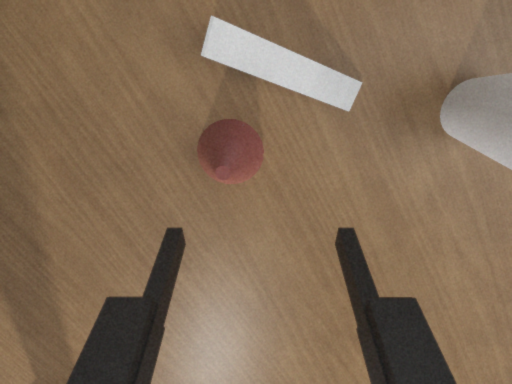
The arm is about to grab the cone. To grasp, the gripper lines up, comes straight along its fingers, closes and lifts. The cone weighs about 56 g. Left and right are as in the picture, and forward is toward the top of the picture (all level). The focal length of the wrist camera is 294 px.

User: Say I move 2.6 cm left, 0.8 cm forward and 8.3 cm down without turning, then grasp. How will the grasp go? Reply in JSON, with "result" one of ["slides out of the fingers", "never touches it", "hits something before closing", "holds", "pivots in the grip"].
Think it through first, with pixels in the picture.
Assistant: Open fingertips: (175, 171) and (277, 171)
Their height above the table: 3.8 cm
Way in: clear.
The fingers overlap it by 1.9 cm from their tips.
Width at the pads: 2.5 cm
Once gripped, the pads press on it about 25° from head-on.
Weight: about 56 g
Center of mass: (228, 158)
The pads can hold that.
Answer: {"result": "holds"}
